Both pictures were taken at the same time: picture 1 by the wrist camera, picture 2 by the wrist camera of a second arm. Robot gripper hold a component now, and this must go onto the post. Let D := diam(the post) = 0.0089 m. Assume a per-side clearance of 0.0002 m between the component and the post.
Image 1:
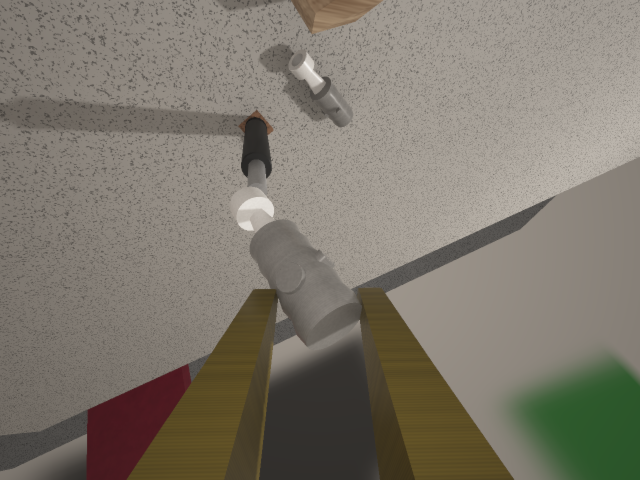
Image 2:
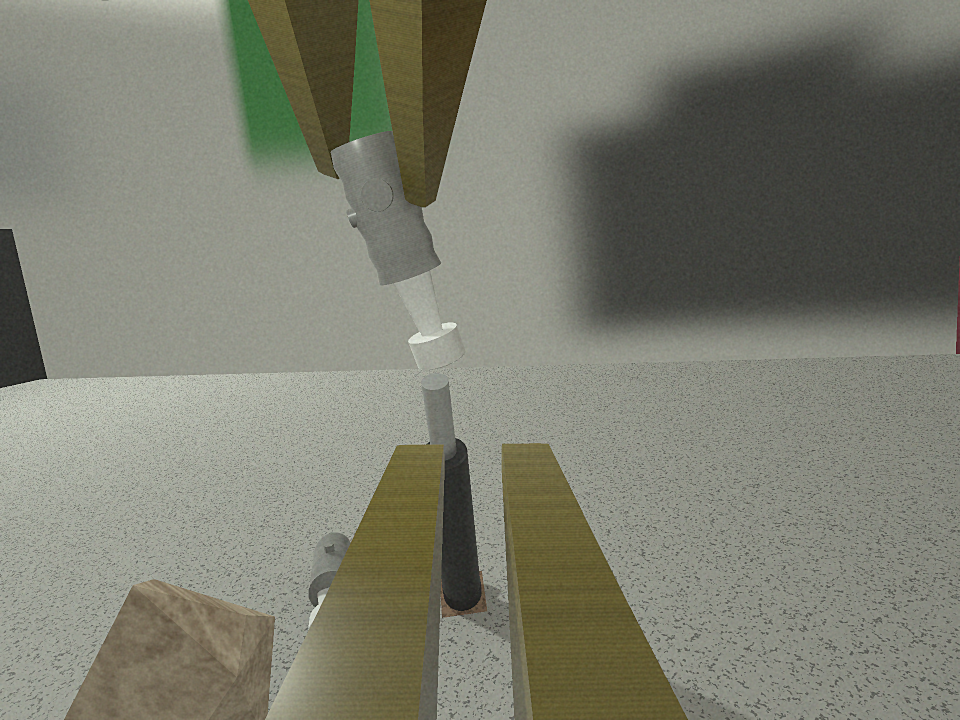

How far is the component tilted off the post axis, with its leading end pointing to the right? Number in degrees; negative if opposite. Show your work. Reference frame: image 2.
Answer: Leading end at (442, 359)
50 mm back along its center line: (383, 200)
If it were straight, that would be at (423, 200)
The difference has a component of 40.9 px to the left
At about 3.73 px/mm, that's 40.9 / 3.73 = 11.0 mm
Its tail end leans asin(11.0 / 50) = 13° that way, so its leading end points to the right
=> +13

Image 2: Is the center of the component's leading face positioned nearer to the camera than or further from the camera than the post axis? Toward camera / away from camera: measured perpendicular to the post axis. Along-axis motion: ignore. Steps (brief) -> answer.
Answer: Image 2: leading end at (442, 359), post at (434, 381)
Image 1: leading end at (247, 203), post at (257, 192)
Let g be the gap along the axis, d the offset away from image 2's camera, and s the offset to the right in image 2
s ≈ 3.2 mm
In image 2 it looks 6.4 mm out along the axis: 0.8 g + 0.6 d - 0.01 s = 6.4
In image 1 it looks -3.8 mm across the axis (right is positive): 0.68 d - 0.73 s = -3.8
Solving: g = 9.7 mm, d = -2.2 mm
=> nearer

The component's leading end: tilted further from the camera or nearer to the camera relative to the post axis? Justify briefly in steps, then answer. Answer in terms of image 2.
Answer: If it were straight, the component would be seen about 56° from end-on
It's seen about 73° from end-on
Its tail end leans 73 - 56 = 17° further from the camera, so its leading end points nearer to the camera
=> nearer

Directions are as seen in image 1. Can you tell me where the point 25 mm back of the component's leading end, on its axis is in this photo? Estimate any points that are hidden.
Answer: (272, 237)

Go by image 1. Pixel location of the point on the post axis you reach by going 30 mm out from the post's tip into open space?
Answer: (257, 228)

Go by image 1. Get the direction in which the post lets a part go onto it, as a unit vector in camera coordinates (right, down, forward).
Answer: [-0.19, -0.58, 0.79]

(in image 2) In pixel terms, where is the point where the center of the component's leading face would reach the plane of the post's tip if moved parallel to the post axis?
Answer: (445, 384)

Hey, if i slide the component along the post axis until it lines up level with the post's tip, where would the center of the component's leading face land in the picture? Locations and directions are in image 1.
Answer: (248, 193)

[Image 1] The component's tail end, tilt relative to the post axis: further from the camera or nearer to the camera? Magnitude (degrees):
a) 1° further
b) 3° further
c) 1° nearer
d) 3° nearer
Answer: b

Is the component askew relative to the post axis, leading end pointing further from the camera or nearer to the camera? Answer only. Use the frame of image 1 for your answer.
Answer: nearer
